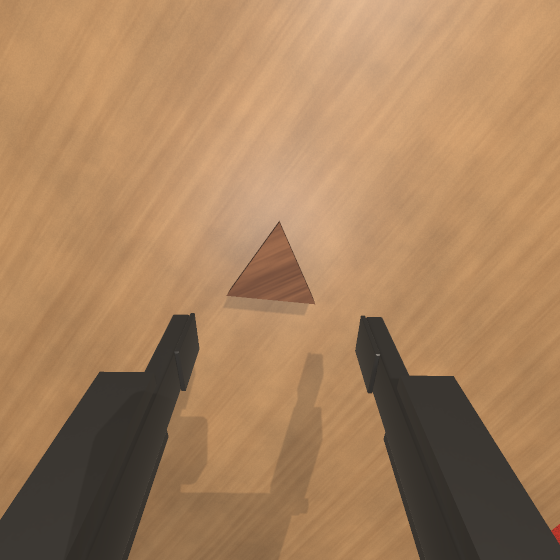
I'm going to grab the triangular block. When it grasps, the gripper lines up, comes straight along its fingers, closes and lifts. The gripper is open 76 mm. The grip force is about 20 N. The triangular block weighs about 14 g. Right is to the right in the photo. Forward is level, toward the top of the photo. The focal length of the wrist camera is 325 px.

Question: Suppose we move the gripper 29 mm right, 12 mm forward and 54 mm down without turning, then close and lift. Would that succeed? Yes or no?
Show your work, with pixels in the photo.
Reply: Open fingertips: (264, 280) and (385, 282)
Their height above the table: 9 mm
Way in: a finger hits the triangular block at (263, 298).
Answer: No

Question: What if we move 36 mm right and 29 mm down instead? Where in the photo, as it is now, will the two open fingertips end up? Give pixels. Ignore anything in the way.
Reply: (274, 310) and (409, 312)

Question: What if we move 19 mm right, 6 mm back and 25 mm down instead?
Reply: (244, 324) and (381, 326)

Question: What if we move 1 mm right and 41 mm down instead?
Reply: (215, 304) and (342, 306)

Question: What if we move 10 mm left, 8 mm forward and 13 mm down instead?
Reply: (182, 305) and (332, 307)

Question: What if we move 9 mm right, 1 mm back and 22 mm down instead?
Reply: (224, 316) and (365, 318)

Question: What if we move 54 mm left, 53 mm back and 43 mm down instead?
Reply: (134, 382) and (252, 383)

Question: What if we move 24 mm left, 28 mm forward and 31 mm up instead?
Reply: (105, 293) and (317, 296)

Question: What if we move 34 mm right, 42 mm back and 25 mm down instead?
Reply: (270, 382) and (401, 384)
